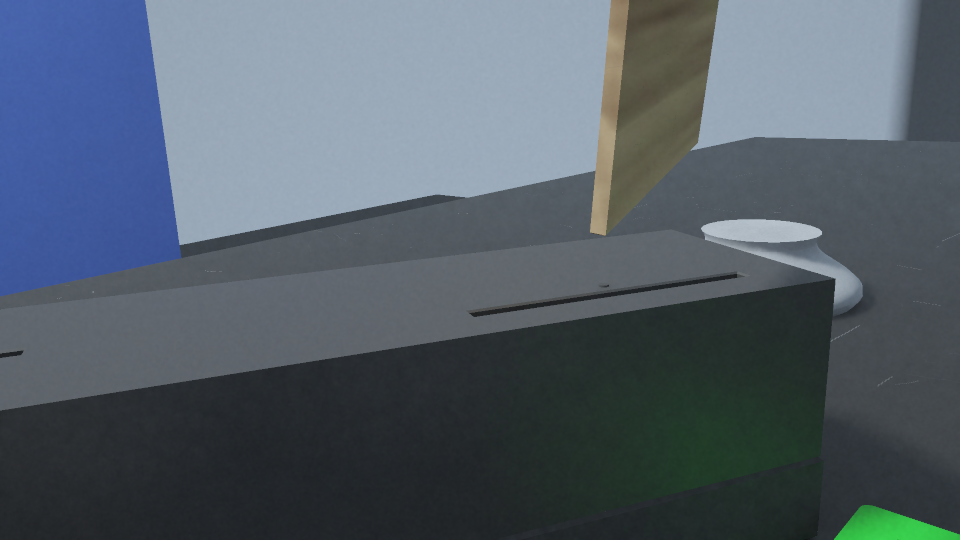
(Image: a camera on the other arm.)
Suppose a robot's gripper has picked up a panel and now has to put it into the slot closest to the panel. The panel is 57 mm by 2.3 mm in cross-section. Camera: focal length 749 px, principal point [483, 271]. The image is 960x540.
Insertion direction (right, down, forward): [0.04, 0.97, 0.25]
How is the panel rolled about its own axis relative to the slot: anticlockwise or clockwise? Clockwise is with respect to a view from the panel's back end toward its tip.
Anticlockwise
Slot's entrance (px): [616, 292]
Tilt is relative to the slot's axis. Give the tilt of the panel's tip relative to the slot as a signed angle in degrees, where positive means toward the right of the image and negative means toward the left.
-5.3°
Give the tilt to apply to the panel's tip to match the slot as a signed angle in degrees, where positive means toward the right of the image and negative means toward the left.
+5.3°
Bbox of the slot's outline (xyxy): [468, 271, 748, 316]
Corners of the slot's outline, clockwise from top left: [468, 311], [737, 271], [748, 275], [475, 316]
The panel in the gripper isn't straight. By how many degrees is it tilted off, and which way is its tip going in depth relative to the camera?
9.2°, tip away from the camera
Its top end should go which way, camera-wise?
Away from the camera.
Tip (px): [653, 180]
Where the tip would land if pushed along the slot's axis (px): [650, 308]
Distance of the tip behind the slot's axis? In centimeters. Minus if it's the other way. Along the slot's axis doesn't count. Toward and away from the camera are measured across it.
-1.0
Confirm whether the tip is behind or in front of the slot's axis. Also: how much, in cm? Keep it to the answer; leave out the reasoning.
In front, 1.0 cm
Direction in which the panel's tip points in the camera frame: [-0.02, 0.91, 0.42]
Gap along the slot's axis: 2.2 cm
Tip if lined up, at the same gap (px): [617, 173]
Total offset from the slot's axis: 1.2 cm
